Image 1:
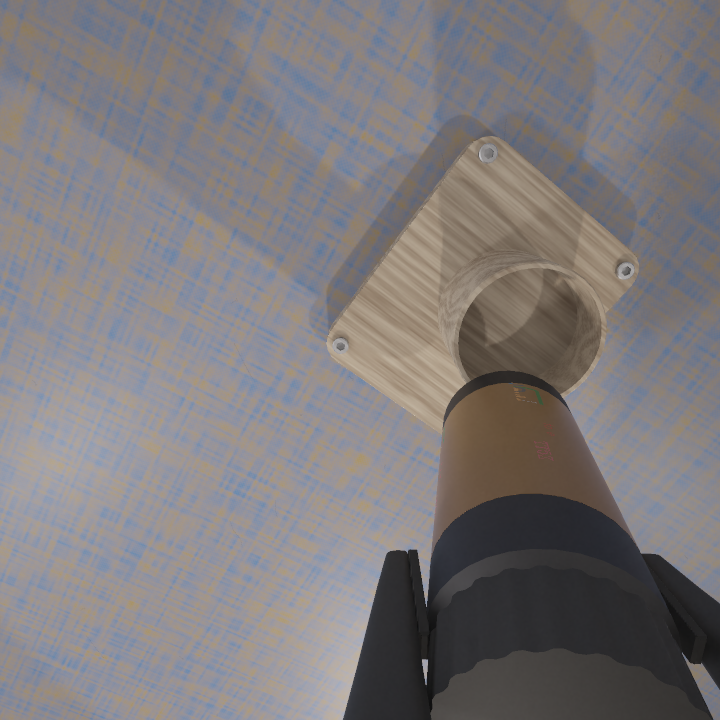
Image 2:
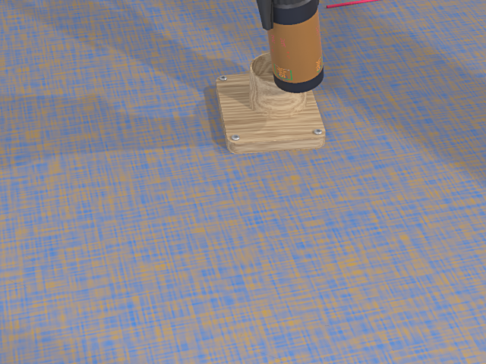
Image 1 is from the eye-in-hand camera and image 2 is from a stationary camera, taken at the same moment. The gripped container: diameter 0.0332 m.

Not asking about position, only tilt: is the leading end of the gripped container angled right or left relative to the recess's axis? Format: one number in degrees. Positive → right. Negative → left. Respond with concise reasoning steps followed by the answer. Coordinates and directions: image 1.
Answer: Leading end at (505, 426)
50 mm back along its center line: (528, 551)
If it were straight, that would be at (582, 557)
The difference has a component of 52.9 px left
At about 5.76 px/mm, that's 52.9 / 5.76 = 9.2 mm
Its back end leans asin(9.2 / 50) = 11° that way, so its leading end points right
Answer: 11
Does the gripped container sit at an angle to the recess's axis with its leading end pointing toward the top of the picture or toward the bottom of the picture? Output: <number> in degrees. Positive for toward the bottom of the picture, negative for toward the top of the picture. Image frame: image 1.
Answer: 0
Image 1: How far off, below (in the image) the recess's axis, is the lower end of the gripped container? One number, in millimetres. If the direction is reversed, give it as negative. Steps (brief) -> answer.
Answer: Leading end at (505, 426), recess at (529, 339)
Gap along the axis ≈ 4.1 mm
Pushed straight in, it lands at (501, 419)
Its miss has a component of 80.5 px toward the bottom of the picture
Scale that way ≈ 3.46 px/mm
Offset = 80.5 / 3.46 = 23.3 mm
Answer: 23.3
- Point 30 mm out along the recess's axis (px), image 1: (575, 381)
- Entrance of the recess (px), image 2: (279, 67)
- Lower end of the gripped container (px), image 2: (299, 78)
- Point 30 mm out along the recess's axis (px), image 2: (280, 28)
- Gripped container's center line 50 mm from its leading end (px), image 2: (292, 18)
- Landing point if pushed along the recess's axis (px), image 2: (298, 83)
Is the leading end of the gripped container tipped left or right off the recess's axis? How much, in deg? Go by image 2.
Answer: Right, 7°
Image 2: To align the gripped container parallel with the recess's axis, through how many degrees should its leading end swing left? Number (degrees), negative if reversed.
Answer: 7
